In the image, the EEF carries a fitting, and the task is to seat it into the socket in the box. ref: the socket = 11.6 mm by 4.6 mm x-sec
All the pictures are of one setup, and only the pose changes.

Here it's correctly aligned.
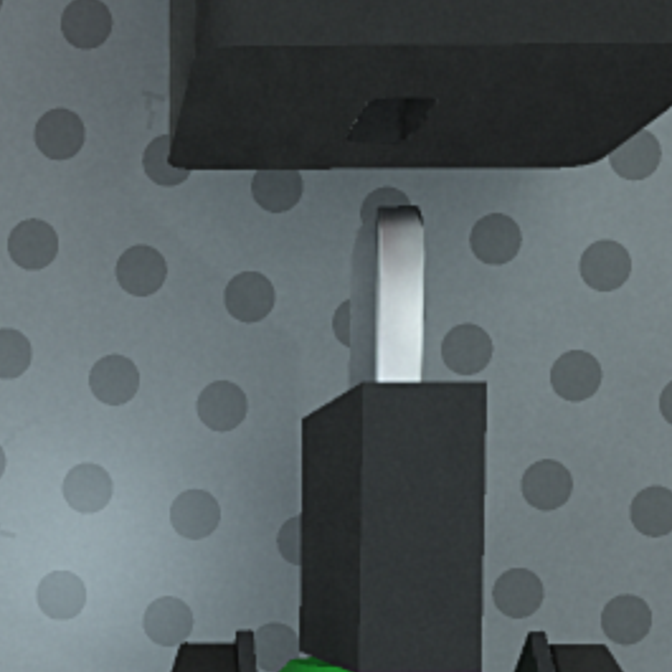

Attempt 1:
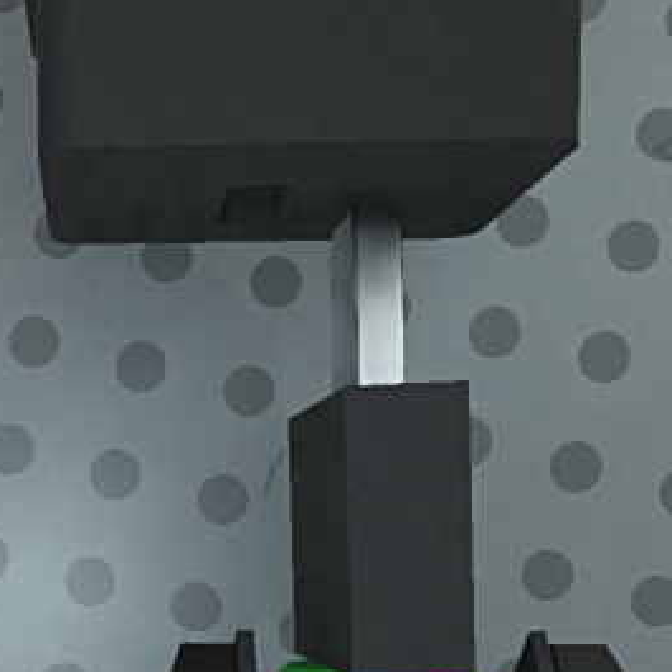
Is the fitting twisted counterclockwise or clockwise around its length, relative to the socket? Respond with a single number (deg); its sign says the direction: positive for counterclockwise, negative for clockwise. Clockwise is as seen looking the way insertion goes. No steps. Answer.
-1
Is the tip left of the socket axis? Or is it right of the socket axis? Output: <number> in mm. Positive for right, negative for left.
8

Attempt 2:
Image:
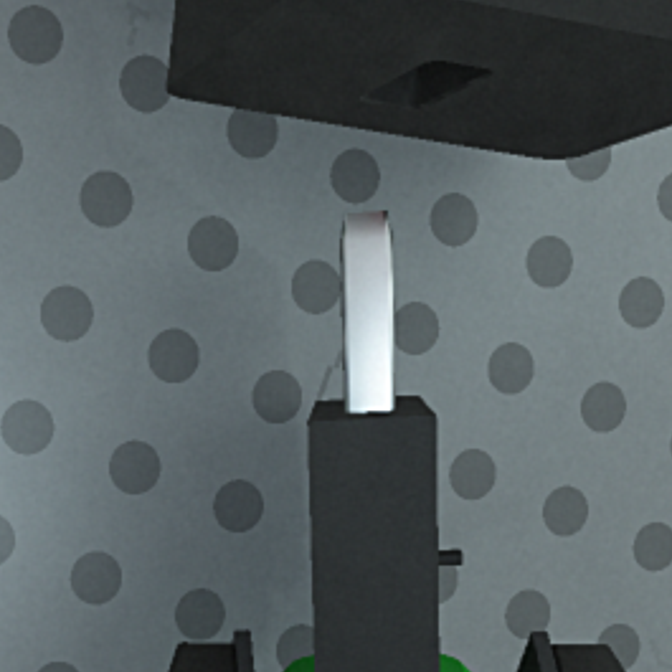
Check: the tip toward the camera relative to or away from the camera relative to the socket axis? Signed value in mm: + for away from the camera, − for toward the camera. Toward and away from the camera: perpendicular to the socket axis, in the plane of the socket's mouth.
-1
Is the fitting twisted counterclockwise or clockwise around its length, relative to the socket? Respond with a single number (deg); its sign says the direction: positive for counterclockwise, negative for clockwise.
24
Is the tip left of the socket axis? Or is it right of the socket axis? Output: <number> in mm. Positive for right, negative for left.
-3

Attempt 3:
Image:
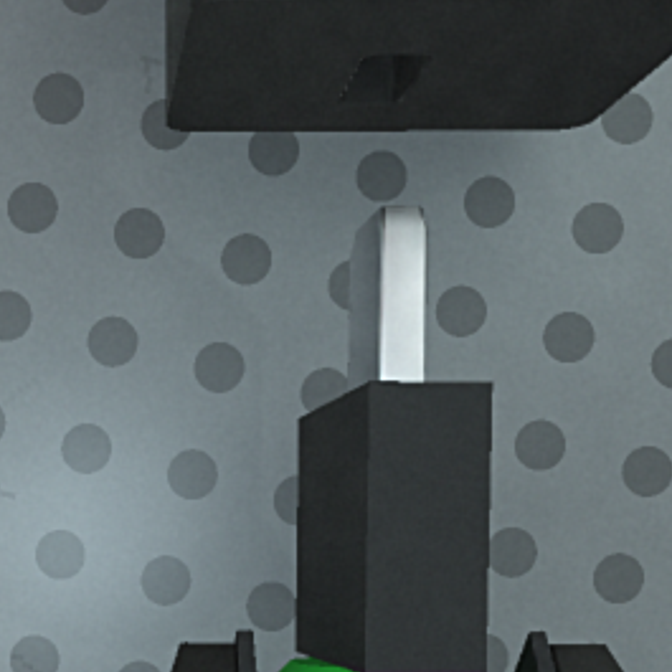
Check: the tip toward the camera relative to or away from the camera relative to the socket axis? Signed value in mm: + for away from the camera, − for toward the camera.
-2
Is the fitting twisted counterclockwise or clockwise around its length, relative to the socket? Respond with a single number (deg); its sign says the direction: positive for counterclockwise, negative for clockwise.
-2
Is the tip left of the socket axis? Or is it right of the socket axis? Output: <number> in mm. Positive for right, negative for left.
0

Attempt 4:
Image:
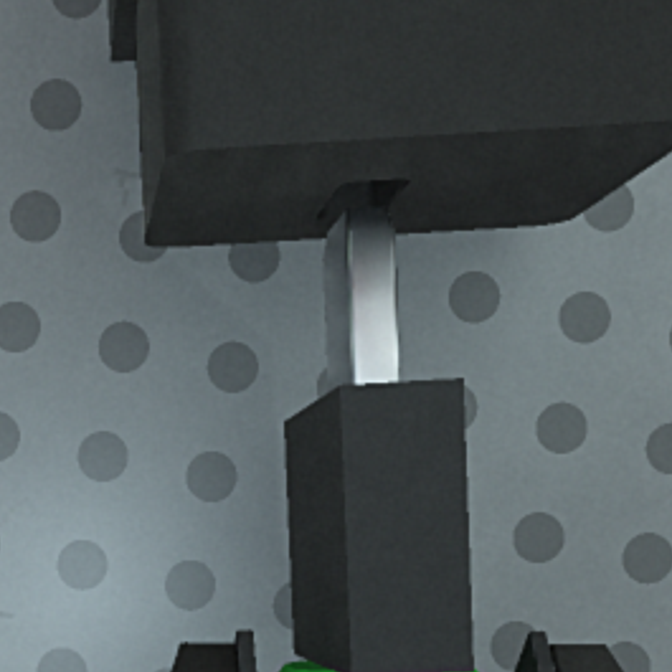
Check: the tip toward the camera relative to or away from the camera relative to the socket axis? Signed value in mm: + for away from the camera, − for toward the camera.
0
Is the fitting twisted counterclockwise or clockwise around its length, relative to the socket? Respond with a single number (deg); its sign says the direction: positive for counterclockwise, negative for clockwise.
0
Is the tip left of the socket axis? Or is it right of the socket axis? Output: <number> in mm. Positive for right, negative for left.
0

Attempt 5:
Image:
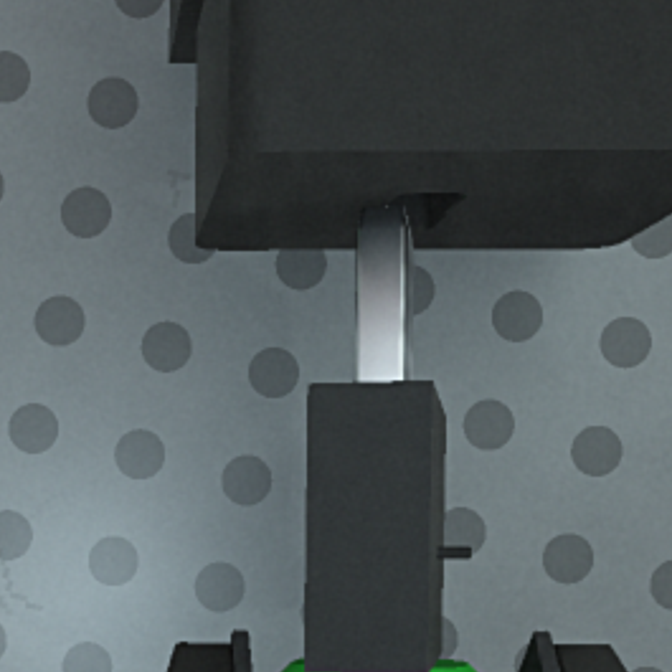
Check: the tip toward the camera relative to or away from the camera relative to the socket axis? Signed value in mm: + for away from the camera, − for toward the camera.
-2
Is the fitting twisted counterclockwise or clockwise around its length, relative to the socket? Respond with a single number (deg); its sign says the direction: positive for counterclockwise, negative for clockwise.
15
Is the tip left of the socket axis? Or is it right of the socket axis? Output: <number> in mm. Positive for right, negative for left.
-2

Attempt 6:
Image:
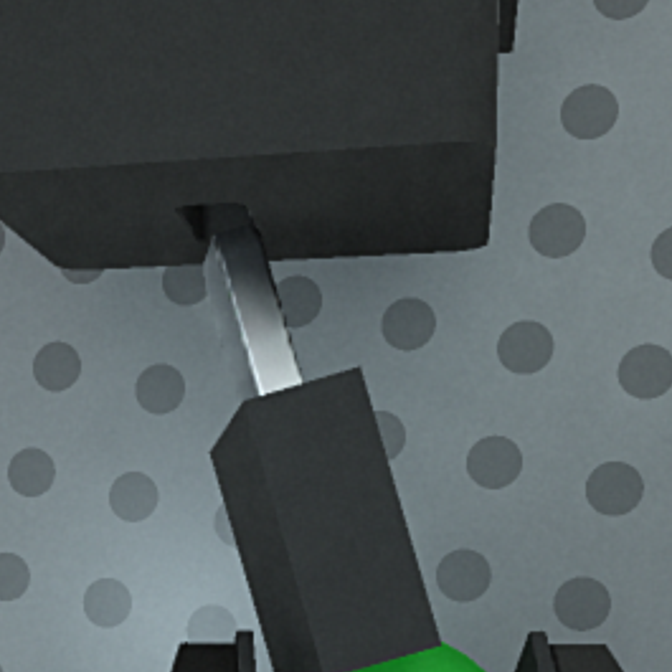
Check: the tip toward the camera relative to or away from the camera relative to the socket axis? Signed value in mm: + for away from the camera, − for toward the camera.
2
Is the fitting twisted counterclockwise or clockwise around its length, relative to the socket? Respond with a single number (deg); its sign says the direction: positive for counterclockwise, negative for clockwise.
-14
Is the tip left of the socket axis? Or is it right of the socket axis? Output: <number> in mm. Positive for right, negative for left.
0

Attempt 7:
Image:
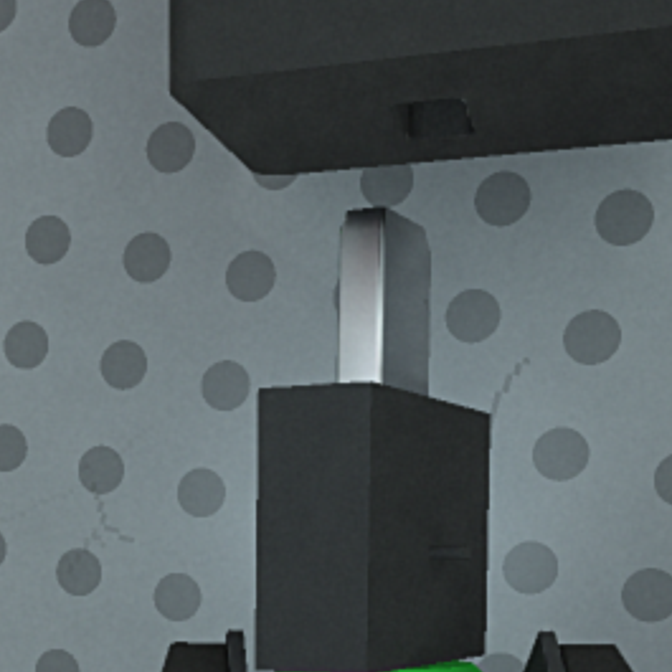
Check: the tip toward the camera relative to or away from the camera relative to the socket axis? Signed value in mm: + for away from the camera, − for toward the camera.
2
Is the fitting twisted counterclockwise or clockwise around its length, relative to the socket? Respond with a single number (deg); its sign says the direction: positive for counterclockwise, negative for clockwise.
13
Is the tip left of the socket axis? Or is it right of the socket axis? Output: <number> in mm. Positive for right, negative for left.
-3
